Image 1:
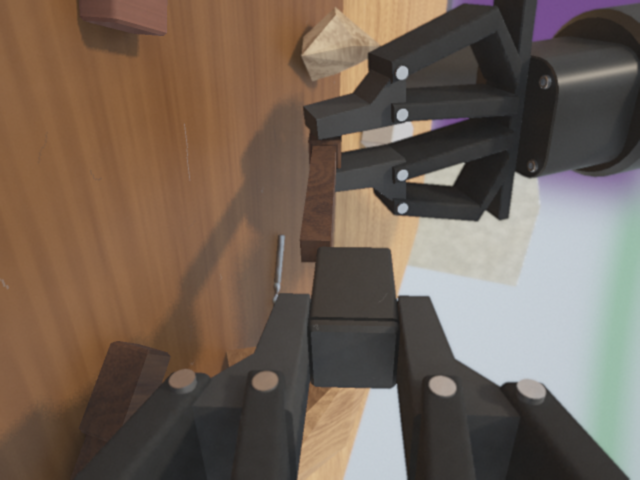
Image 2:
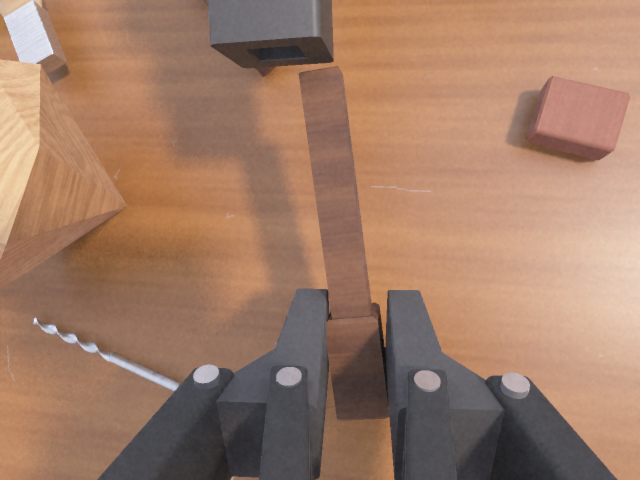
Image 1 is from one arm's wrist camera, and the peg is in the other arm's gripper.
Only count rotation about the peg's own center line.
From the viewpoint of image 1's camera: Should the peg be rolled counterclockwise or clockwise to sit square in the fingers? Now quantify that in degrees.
Counterclockwise, 4.4 degrees
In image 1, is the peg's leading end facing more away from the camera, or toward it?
Toward
